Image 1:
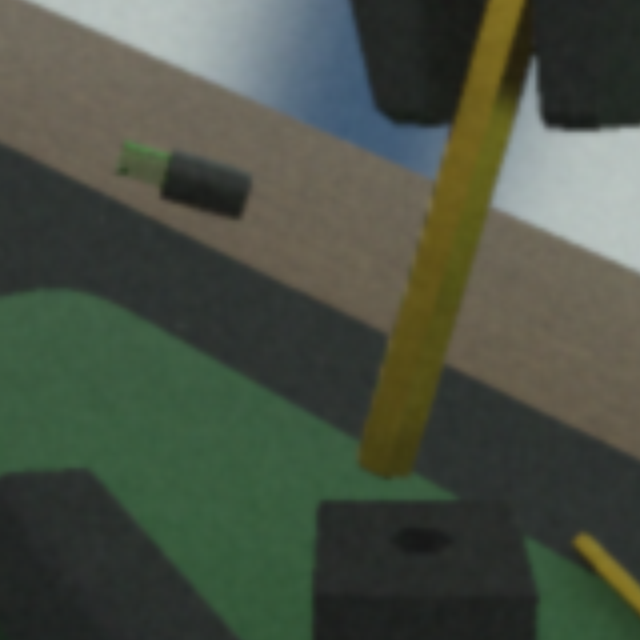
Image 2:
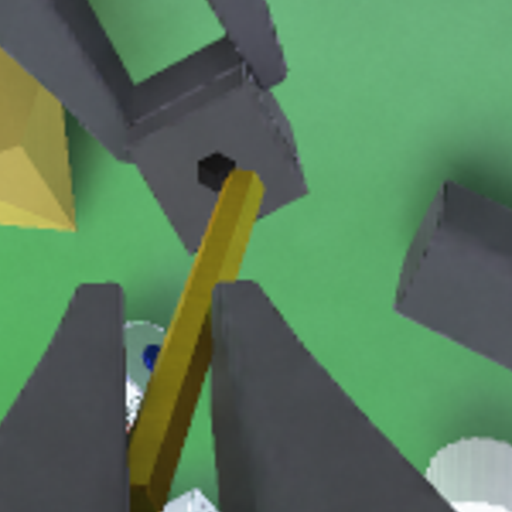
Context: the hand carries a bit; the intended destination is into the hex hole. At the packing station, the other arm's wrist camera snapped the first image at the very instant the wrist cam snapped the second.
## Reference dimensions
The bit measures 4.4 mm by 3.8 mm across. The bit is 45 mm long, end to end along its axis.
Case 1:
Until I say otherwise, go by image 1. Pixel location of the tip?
x=382, y=467
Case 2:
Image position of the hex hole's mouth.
x=420, y=540
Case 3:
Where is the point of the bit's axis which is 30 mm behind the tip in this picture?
x=502, y=54
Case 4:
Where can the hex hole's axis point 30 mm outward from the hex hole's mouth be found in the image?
x=428, y=118
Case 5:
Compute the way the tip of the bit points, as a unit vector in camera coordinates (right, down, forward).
[-0.26, 0.94, 0.24]
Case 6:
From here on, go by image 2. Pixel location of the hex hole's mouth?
x=216, y=172
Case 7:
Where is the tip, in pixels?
x=244, y=185
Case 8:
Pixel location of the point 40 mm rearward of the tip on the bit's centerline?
x=150, y=454
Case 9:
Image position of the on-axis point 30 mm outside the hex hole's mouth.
x=226, y=308
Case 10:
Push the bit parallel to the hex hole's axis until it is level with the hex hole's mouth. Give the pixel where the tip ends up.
x=242, y=166
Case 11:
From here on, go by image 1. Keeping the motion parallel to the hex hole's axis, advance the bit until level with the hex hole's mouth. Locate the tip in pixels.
x=381, y=535
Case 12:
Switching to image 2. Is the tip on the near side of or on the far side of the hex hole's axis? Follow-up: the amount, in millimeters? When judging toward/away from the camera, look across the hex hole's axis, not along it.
near side, 0.4 mm
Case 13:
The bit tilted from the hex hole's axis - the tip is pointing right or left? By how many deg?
right, 13 degrees
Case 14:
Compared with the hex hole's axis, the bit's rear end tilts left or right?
left
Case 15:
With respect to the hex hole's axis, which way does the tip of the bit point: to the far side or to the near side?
near side
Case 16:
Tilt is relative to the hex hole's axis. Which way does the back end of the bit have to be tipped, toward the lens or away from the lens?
Toward the lens
